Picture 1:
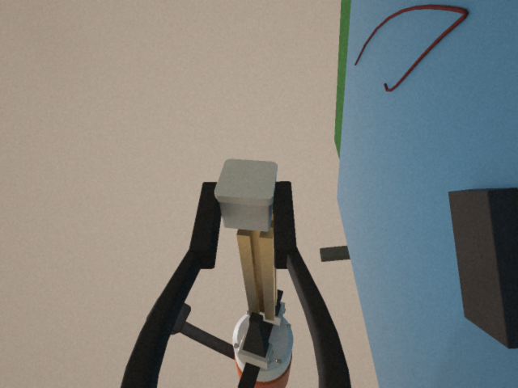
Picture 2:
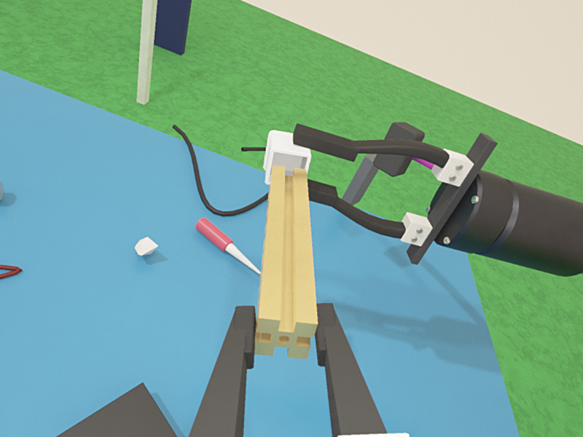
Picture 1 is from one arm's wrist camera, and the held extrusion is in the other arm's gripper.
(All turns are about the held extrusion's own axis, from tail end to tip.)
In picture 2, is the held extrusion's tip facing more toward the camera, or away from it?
away

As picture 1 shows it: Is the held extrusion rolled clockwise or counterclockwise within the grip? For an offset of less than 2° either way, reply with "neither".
counterclockwise

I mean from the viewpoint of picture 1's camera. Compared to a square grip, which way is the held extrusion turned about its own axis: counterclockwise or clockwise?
counterclockwise
